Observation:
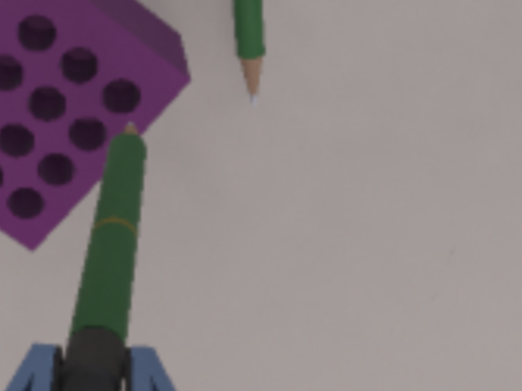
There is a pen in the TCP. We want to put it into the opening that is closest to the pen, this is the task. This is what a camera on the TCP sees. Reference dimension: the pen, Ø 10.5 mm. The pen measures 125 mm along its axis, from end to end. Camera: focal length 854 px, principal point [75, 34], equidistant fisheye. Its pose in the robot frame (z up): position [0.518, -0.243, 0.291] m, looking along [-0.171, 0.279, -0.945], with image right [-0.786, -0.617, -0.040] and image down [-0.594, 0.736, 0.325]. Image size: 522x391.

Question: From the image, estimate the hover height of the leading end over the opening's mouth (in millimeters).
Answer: 17 mm

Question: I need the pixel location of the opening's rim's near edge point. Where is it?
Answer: [120, 79]

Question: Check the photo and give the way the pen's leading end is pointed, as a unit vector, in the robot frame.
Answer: [-0.10, 0.01, -0.99]

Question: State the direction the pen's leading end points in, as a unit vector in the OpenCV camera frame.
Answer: [0.12, -0.26, 0.96]

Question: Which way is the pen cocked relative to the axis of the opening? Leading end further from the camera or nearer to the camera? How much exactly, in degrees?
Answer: further, 4°

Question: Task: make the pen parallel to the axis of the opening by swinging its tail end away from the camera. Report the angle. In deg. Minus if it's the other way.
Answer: 4

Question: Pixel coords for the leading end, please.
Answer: [131, 123]

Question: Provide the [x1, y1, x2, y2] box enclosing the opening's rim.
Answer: [101, 79, 140, 115]

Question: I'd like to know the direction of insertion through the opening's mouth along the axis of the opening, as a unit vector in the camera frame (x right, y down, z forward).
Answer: [0.04, -0.32, 0.95]

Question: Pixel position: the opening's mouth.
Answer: [121, 97]

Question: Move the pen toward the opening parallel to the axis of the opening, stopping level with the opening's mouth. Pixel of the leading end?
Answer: [130, 99]

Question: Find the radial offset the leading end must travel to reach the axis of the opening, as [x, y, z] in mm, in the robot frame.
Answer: [2.8, 1.3, 0.0]

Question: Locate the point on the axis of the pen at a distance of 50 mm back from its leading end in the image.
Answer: [120, 196]

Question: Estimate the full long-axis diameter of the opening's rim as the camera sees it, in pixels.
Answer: 39 px

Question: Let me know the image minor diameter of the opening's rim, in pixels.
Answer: 35 px
